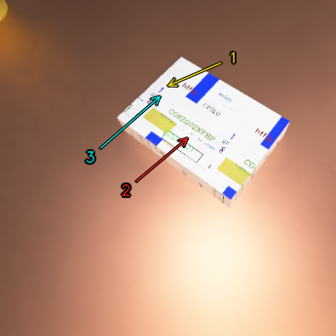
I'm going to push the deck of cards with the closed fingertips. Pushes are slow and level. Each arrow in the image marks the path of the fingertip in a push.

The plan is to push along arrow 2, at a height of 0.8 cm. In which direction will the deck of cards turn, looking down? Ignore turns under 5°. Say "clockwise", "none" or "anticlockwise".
none
